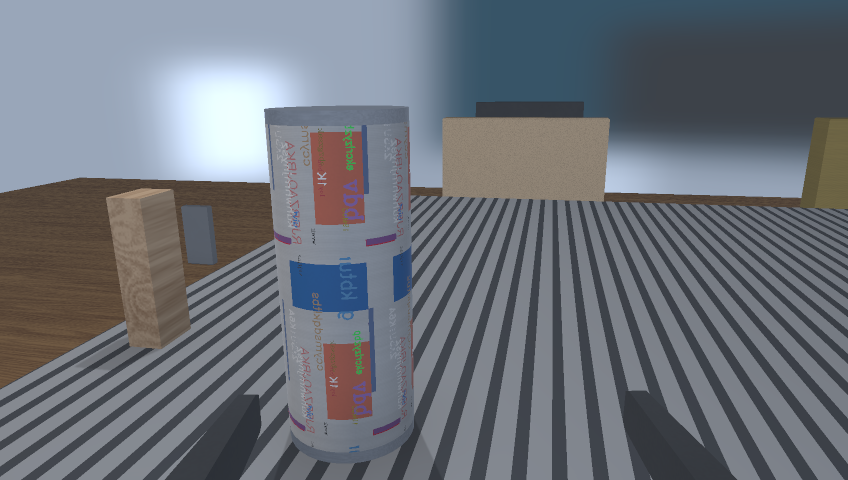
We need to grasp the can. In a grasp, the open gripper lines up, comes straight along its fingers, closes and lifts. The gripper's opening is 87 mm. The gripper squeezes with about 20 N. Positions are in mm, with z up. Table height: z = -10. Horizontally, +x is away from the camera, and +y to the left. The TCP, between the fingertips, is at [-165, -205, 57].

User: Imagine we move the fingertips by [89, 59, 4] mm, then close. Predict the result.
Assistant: A finger hits the can on the way in.
